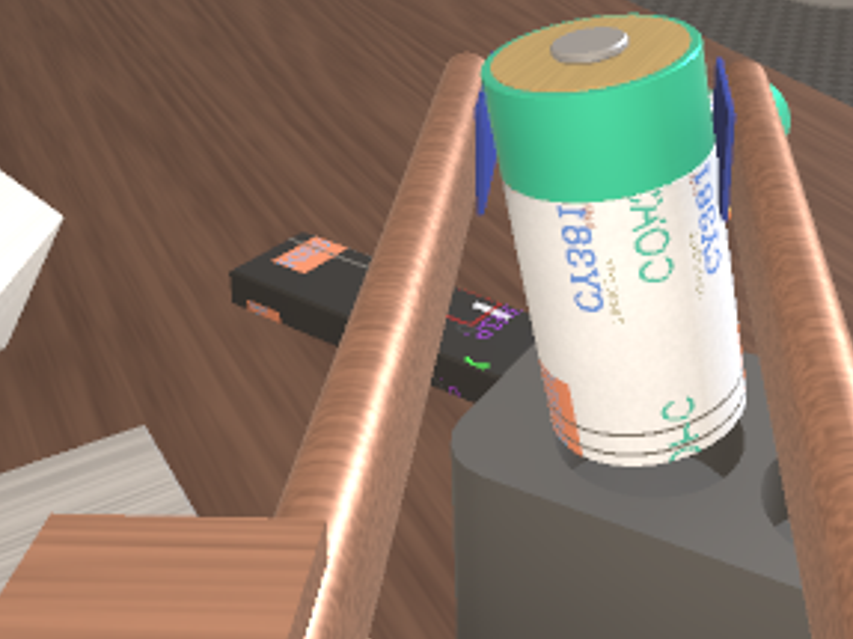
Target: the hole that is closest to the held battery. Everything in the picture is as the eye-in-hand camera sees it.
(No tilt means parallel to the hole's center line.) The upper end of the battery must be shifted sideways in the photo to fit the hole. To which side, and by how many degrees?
Right, 10°
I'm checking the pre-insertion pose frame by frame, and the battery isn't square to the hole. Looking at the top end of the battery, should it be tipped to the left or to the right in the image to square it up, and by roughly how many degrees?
To the right, about 10°
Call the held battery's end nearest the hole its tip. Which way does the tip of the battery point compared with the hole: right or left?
Right
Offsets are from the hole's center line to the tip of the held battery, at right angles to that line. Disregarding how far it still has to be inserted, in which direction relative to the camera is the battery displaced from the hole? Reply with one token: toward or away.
toward
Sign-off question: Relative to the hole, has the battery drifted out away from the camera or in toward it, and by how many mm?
In toward the camera, 7.9 mm
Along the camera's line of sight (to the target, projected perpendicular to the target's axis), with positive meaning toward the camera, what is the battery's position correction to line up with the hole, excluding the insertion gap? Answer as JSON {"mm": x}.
{"mm": -7.9}
